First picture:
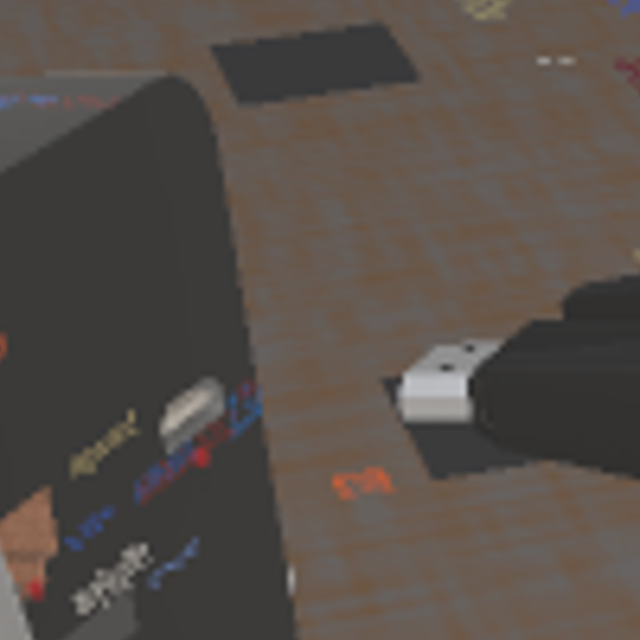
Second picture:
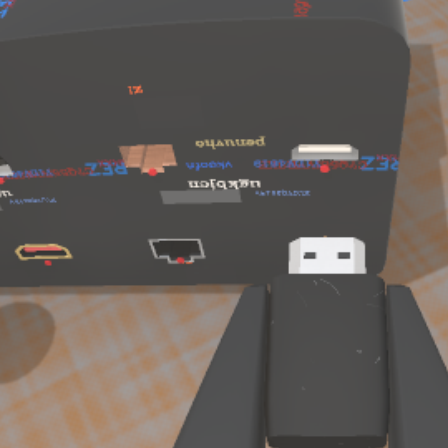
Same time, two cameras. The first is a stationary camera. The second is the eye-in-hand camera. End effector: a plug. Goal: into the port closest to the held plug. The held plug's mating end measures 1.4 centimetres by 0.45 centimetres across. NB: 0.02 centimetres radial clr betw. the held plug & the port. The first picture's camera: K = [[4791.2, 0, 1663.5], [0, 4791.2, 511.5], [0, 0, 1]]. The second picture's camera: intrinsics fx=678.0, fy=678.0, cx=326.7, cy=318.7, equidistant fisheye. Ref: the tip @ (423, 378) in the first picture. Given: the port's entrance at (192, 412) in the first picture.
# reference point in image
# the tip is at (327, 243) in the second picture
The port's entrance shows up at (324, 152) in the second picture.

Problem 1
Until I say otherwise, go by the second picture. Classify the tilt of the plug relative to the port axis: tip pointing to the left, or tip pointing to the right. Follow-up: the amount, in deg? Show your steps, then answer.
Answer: Tip at (327, 243)
30 mm back along its center line: (327, 391)
If it were straight, that would be at (327, 391)
The difference has a component of 0.0 px to the left
At about 6.01 px/mm, that's 0.0 / 6.01 = 0.0 mm
Its rear end leans asin(0.0 / 30) = 0° that way
So: 0°
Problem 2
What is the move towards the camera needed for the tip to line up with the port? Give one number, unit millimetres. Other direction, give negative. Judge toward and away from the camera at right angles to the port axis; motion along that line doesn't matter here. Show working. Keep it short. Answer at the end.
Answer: The second picture: tip at (327, 243), port at (324, 152)
The first picture: tip at (423, 378), port at (192, 412)
Let g be the gap along the axis, d the offset away from the second picture's camera, and s the offset to the right in the second picture
s ≈ 0.5 mm
In the second picture it looks 17.1 mm out along the axis: 0.73 g + 0.68 d = 17.1
In the first picture it looks -3.5 mm across the axis (down is positive): 0.95 d - 0.32 s = -3.5
Solving: g = 26.7 mm, d = -3.5 mm
So: -3.5
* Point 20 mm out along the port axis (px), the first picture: (367, 411)
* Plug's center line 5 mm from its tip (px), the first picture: (468, 378)
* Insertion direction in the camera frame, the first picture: [-0.99, 0.00, 0.16]
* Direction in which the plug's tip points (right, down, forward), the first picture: [-0.99, 0.00, 0.16]
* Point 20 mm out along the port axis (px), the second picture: (324, 226)
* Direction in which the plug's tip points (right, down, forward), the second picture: [0.00, -0.88, 0.48]
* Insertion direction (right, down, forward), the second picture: [0.00, -0.88, 0.48]
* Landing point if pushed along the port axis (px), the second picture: (327, 140)
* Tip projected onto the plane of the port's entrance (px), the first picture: (189, 379)
